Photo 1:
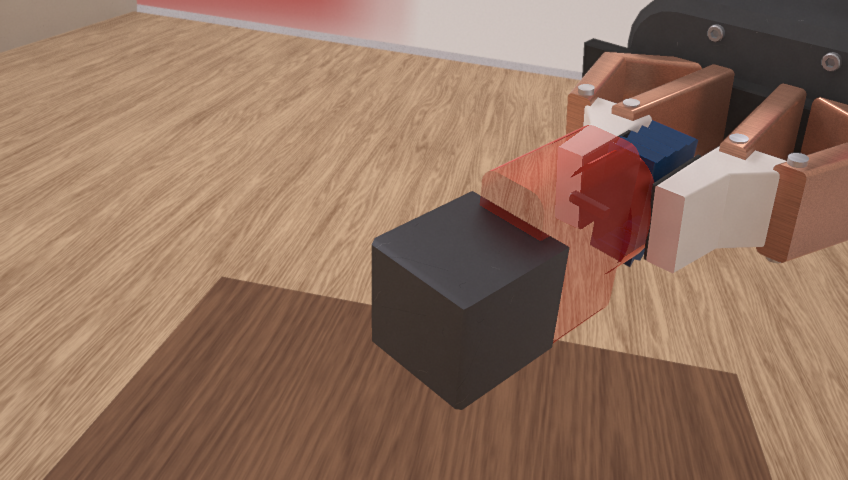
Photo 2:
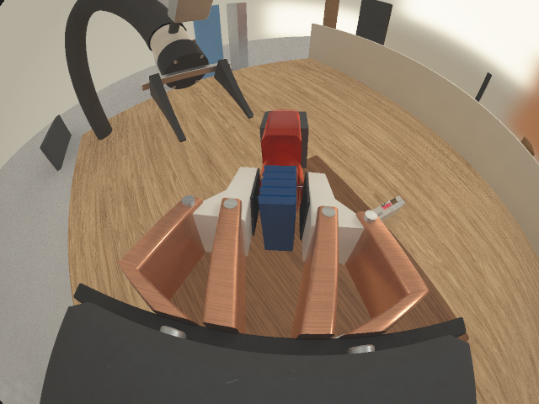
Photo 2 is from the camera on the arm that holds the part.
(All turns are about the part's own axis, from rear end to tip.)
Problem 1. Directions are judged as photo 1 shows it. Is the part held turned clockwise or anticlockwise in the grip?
Clockwise
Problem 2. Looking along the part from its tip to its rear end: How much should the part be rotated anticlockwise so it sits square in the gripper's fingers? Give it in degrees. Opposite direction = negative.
4
